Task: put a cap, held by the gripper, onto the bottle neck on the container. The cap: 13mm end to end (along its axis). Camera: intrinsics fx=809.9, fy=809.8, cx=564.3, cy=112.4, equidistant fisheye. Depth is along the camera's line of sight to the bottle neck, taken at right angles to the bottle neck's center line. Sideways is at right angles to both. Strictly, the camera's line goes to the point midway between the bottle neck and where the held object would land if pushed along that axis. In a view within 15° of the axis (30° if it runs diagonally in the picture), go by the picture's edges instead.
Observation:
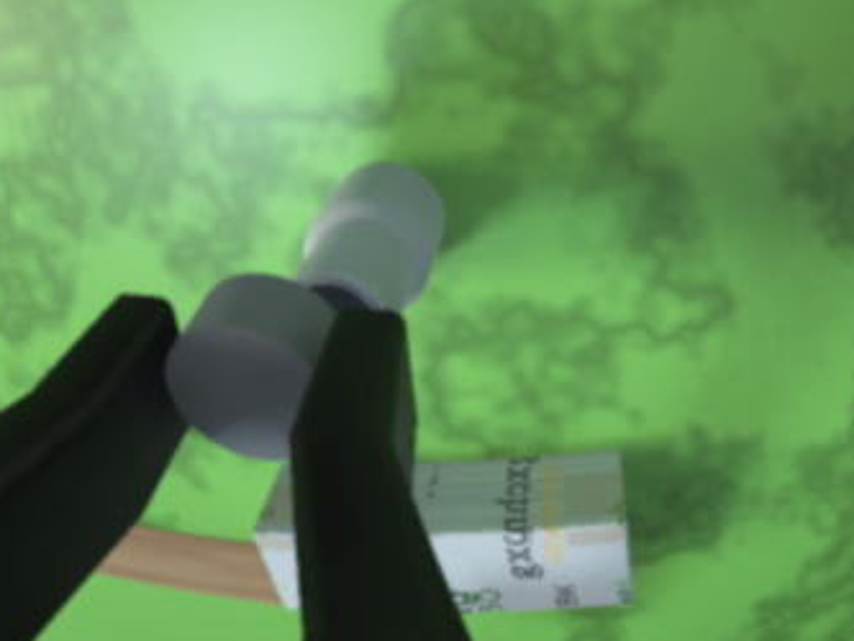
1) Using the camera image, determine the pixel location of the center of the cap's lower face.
x=273, y=340
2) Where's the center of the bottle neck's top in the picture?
x=332, y=327
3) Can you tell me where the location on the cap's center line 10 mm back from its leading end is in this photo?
x=252, y=384
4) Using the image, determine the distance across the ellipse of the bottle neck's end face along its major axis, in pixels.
121 px
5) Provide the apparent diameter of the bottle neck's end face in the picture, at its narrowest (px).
98 px
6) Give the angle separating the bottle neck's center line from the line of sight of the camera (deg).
34°
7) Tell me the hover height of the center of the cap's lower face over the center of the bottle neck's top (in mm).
9.1 mm
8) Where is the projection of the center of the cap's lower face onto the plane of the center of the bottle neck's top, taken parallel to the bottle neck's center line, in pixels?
x=292, y=309
